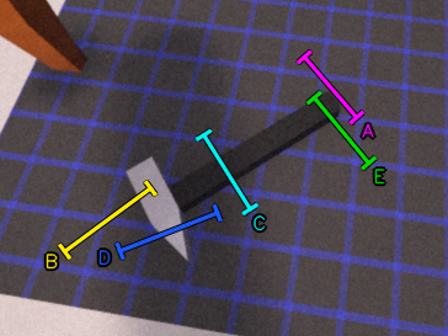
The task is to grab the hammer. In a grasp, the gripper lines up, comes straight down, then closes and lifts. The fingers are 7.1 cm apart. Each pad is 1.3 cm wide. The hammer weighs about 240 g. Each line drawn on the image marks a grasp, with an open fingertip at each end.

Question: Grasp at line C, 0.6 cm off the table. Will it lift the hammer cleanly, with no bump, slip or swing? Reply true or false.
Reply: true
